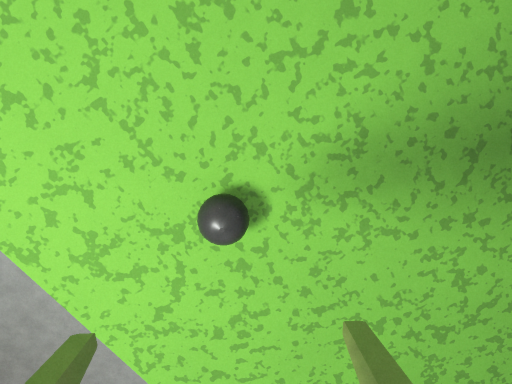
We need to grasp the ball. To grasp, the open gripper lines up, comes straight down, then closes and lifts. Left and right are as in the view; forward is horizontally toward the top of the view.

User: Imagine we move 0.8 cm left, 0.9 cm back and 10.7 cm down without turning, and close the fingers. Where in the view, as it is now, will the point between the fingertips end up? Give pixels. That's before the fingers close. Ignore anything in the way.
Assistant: [219, 228]

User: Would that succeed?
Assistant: No

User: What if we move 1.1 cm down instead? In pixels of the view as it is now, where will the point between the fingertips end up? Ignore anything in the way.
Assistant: [223, 311]

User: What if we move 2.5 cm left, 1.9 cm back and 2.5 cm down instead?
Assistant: [167, 327]

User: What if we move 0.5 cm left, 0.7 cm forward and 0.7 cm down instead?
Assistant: [208, 302]

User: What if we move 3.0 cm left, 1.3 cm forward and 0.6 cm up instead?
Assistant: [119, 317]
